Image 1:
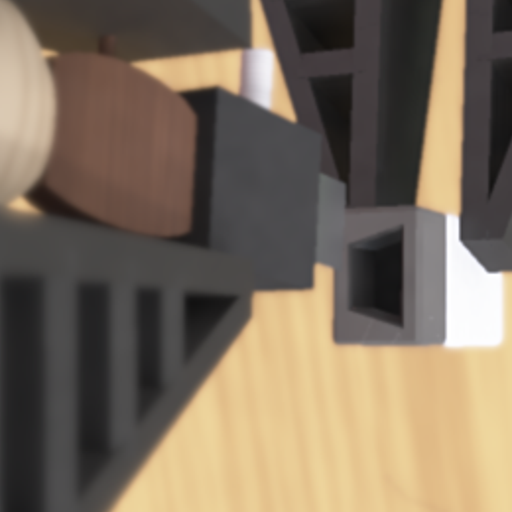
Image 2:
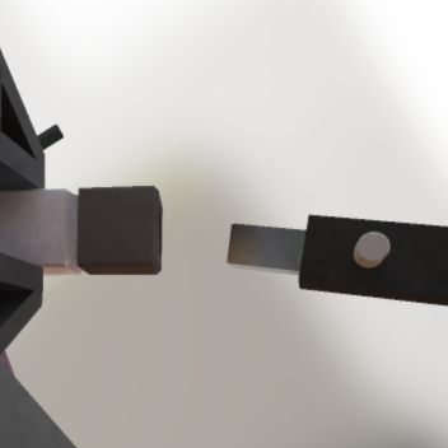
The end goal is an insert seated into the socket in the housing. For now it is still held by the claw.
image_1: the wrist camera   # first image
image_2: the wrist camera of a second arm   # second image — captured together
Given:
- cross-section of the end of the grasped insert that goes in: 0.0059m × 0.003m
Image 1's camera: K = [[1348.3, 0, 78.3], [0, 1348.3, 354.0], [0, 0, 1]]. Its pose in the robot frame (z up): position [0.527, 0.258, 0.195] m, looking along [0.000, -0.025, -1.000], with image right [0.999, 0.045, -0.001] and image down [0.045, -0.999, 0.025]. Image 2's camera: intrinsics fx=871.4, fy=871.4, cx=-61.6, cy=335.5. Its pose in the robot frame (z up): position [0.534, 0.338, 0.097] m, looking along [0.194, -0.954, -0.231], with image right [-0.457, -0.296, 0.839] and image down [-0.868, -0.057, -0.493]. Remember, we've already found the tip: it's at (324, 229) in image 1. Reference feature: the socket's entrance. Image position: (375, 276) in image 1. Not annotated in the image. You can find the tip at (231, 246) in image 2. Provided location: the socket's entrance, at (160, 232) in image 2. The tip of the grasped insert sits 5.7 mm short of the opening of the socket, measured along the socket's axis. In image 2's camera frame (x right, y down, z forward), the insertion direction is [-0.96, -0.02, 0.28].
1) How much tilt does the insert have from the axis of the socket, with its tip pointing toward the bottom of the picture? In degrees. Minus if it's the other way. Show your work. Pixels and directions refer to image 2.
Tip at (231, 246)
10 mm back along its center line: (367, 260)
If it were straight, that would be at (367, 245)
The difference has a component of 15.2 px toward the bottom of the picture
At about 13.07 px/mm, that's 15.2 / 13.07 = 1.2 mm
Its tail end leans asin(1.2 / 10) = 7° that way, so its tip points toward the top of the picture
So: -7

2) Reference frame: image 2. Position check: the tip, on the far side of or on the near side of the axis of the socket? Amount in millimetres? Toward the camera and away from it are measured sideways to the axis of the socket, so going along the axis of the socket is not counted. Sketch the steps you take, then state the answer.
Image 2: tip at (231, 246), socket at (160, 232)
Image 1: tip at (324, 229), socket at (375, 276)
Let g be the gap along the axis, d the offset away from image 2's camera, and s the offset downward in image 2
s ≈ 1.3 mm
In image 2 it looks 5.6 mm out along the axis: 1.0 g + 0.04 d = 5.6
In image 1 it looks -2.7 mm across the axis (down is positive): 0.97 d + 0.25 s = -2.7
Solving: g = 5.7 mm, d = -3.1 mm
So: Near side, 3.1 mm

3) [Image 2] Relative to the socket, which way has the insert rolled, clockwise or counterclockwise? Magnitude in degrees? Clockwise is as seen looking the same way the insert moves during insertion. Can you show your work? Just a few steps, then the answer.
Across its tip, its midline runs from (228, 265) to (234, 228)
Matched to the socket, that would run from (228, 265) to (234, 228)
So it's rolled about 0°
So: 0 deg

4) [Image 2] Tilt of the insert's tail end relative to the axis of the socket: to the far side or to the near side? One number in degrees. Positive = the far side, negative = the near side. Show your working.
If it were straight, the insert would be seen about 92° from end-on
It's seen about 85° from end-on
Its tail end leans 92 - 85 = 7° to the near side, so its tip points to the far side
So: -7
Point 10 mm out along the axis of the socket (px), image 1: (325, 270)
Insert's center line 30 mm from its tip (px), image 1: (39, 124)
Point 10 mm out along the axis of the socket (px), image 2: (285, 230)
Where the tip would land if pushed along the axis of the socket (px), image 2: (158, 247)
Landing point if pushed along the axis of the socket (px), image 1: (352, 235)

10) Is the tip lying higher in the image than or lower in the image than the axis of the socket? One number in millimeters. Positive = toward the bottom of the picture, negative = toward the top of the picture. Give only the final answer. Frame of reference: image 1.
-2.6

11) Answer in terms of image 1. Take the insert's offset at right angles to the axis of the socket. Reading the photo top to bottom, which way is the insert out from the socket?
Toward the top
